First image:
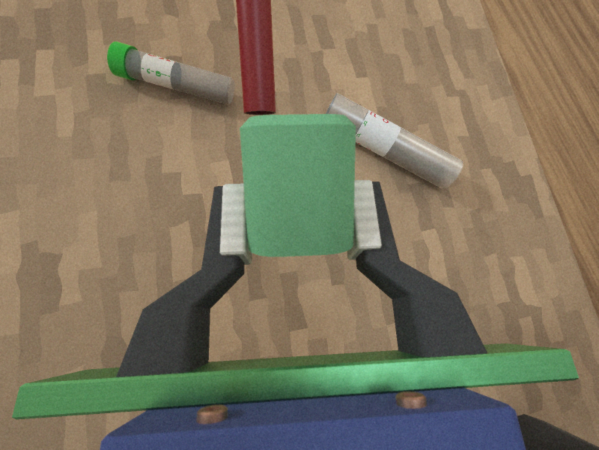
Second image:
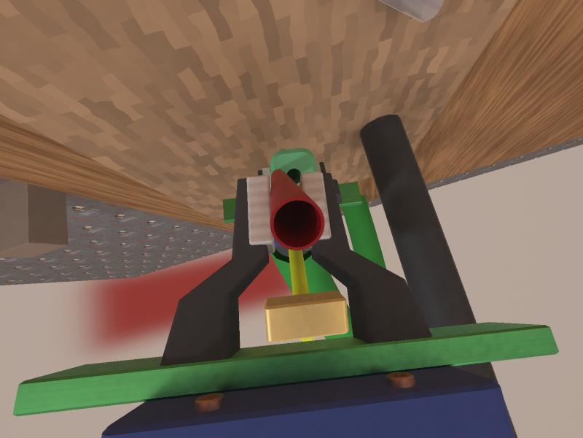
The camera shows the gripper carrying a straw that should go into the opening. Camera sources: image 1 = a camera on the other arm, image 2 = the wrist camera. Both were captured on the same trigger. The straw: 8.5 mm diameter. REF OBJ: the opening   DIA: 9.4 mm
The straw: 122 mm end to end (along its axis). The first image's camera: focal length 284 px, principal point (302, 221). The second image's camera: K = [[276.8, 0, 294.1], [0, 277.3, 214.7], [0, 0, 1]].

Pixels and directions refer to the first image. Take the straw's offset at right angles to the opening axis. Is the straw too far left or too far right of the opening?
left
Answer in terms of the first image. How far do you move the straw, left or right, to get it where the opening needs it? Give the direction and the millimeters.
9.2 mm right
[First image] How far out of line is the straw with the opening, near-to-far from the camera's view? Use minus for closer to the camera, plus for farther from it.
+1.6 mm
